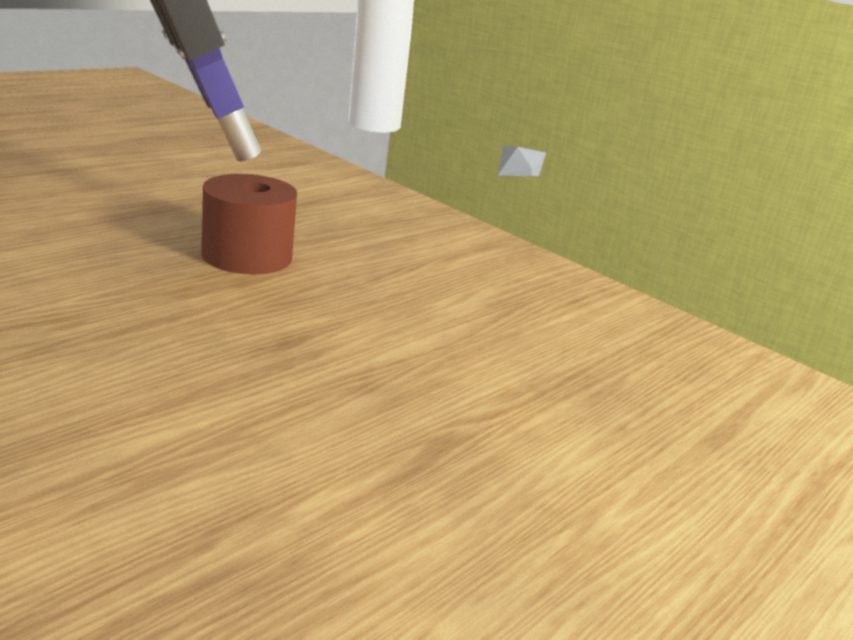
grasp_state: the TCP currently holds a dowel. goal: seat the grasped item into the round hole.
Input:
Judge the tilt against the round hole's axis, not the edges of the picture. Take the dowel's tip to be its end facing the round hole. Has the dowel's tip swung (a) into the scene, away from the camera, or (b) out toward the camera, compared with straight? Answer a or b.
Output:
a
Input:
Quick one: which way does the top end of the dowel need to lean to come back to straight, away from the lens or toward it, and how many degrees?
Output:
Away from the lens, 5°
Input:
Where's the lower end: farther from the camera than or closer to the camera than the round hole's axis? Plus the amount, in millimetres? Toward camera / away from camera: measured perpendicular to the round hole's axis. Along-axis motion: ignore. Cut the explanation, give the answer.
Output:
farther, 12.9 mm
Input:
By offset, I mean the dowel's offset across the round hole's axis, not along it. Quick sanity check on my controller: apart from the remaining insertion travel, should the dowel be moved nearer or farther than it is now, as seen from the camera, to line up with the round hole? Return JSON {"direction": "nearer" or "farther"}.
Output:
{"direction": "nearer"}
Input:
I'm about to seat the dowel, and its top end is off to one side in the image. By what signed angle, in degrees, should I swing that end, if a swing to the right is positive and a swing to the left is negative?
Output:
26°
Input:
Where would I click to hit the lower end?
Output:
(248, 154)
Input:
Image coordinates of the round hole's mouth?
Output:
(256, 187)
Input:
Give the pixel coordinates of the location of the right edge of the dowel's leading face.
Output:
(261, 150)
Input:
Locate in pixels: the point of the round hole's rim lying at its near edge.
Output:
(256, 191)
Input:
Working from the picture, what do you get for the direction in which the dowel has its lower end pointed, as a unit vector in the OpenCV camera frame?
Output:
[0.29, 0.78, 0.56]
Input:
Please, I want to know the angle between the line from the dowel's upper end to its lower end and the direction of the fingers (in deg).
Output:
0°
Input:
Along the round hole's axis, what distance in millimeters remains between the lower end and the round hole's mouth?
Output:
12.4 mm
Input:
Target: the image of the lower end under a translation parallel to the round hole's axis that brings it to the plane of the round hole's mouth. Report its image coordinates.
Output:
(247, 178)
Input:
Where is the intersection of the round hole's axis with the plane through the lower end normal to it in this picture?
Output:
(257, 163)
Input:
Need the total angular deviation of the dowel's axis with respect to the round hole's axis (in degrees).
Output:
26°
